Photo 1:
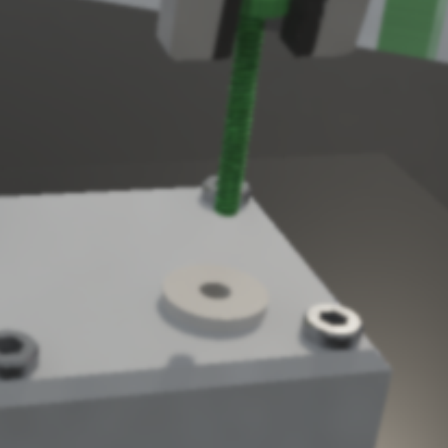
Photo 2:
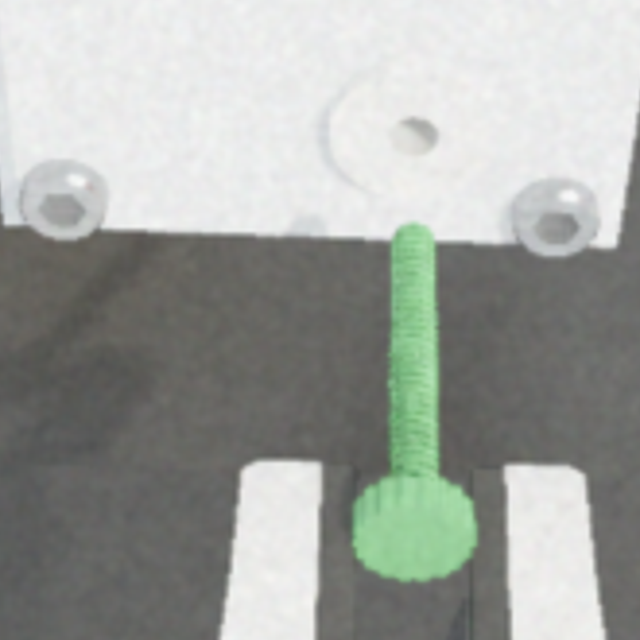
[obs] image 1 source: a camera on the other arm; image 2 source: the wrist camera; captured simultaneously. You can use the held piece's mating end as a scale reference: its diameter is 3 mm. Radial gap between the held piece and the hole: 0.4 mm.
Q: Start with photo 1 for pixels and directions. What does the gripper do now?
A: It's lined up and straight, so slide it straight in.
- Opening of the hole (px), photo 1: (215, 290)
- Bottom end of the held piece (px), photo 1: (225, 212)
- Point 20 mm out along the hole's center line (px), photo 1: (236, 134)
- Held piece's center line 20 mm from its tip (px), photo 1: (248, 43)
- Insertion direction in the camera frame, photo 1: [-0.07, 0.88, 0.46]
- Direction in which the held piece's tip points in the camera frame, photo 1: [-0.07, 0.88, 0.46]
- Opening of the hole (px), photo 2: (413, 137)
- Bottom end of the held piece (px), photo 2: (413, 235)
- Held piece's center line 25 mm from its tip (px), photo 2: (413, 527)
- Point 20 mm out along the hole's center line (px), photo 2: (414, 336)
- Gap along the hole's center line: 10.5 mm
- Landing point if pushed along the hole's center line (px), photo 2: (413, 137)
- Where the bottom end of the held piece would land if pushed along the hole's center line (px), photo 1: (215, 290)
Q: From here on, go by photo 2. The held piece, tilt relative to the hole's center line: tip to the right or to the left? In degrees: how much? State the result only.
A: 0.0°
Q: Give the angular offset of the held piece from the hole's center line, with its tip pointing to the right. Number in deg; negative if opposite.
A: 0.0
